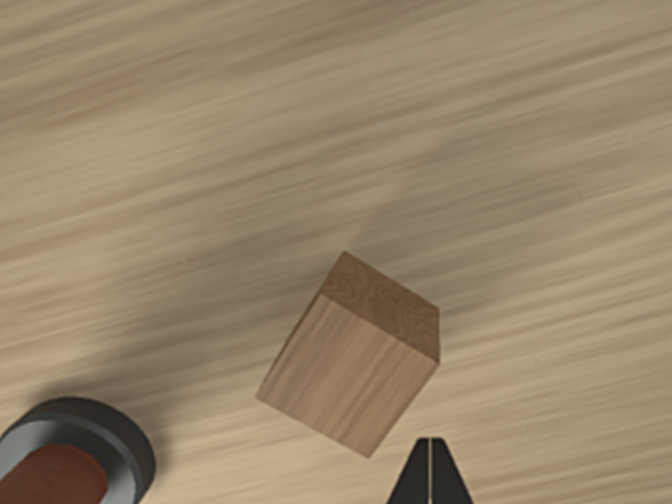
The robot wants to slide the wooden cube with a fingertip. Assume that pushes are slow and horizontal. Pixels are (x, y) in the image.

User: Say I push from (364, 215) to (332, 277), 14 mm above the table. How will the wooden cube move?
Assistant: It slides, and turns counterclockwise by about 15° (seen from above).
